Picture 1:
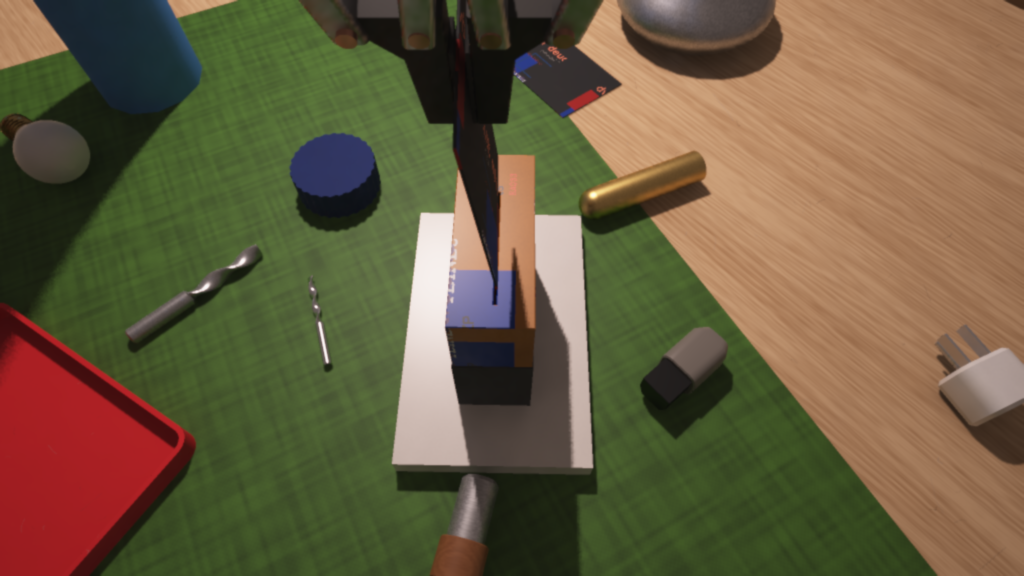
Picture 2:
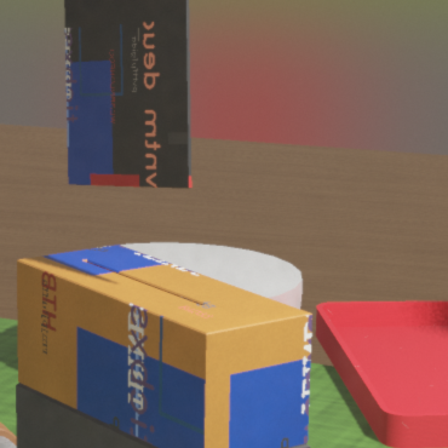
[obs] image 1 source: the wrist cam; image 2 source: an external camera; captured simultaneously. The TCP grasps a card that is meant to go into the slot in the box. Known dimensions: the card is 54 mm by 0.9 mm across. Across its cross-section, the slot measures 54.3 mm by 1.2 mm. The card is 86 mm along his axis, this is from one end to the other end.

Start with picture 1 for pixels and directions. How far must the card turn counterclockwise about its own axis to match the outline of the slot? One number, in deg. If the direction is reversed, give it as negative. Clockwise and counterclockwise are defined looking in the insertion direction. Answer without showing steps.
-1
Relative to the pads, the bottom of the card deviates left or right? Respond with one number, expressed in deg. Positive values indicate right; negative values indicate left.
+5
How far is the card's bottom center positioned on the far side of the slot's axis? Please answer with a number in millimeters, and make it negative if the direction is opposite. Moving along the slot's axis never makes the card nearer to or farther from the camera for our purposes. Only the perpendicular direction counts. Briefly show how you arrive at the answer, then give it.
Picture 1: bottom at (497,220), slot at (496,245)
Picture 2: bottom at (127,186), slot at (142,281)
Let g be the gap along the axis, d the offset away from picture 1's camera, and s the offset to the right in picture 1
s ≈ 0.3 mm
In picture 1 it looks 9.1 mm out along the axis: 0.57 g + 0.82 d = 9.1
In picture 2 it looks 25.2 mm out along the axis: 0.97 g - 0.2 d - 0.16 s = 25.2
Solving: g = 24.8 mm, d = -6.1 mm
Final answer: -6.1
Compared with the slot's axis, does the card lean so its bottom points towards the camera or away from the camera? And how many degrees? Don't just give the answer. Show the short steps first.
If it were straight, the card would be seen about 37° from end-on
It's seen about 28° from end-on
Its rear end leans 37 - 28 = 9° towards the camera, so its bottom points away from the camera
Final answer: away, 9°
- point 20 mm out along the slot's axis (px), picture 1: (496,214)
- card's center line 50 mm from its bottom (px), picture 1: (478,139)
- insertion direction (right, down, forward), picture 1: [0.00, 0.51, 0.86]
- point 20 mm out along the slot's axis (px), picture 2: (142,208)
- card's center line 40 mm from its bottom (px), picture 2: (125,34)
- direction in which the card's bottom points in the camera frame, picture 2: [0.00, 0.99, 0.11]
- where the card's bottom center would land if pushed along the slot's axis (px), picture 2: (127,276)
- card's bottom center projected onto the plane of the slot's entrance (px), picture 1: (498,257)
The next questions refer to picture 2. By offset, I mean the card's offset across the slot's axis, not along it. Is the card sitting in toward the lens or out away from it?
out
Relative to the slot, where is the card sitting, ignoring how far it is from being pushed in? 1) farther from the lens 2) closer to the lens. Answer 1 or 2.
1
